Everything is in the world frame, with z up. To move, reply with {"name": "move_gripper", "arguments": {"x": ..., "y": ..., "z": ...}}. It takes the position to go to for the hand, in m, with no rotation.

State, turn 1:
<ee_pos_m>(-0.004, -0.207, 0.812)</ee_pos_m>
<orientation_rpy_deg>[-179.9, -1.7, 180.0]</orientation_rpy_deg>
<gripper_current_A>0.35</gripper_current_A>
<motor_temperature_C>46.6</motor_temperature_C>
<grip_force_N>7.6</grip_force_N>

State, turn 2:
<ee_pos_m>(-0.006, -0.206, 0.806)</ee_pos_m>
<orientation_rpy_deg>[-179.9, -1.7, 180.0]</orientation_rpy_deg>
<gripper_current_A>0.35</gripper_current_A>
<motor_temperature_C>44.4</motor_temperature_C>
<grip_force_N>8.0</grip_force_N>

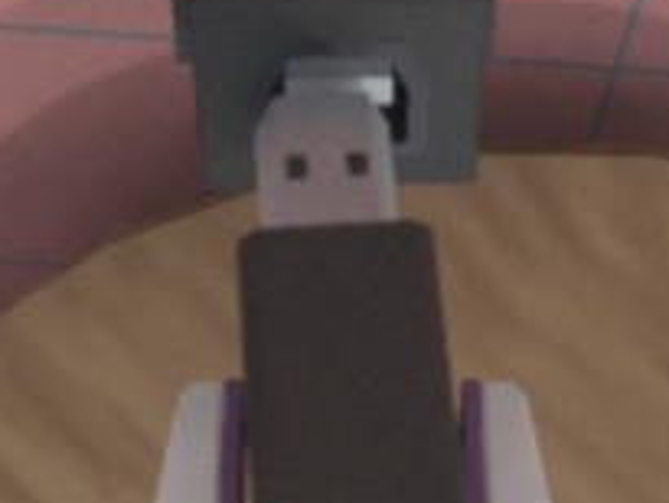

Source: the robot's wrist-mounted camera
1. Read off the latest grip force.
8.0 N
